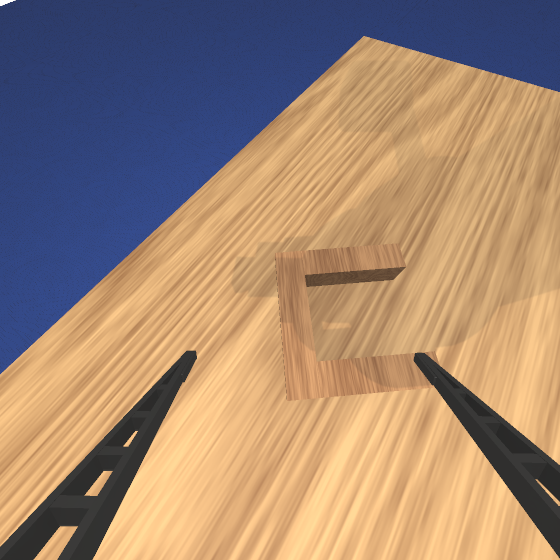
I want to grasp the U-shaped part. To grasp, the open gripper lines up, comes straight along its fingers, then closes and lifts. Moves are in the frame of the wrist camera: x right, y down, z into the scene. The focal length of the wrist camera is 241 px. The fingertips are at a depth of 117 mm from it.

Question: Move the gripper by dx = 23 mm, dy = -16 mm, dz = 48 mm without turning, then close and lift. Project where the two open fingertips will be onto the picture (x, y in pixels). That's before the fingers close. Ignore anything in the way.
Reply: [254, 309] and [408, 310]

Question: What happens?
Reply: It's held firmly, and lifts cleanly.
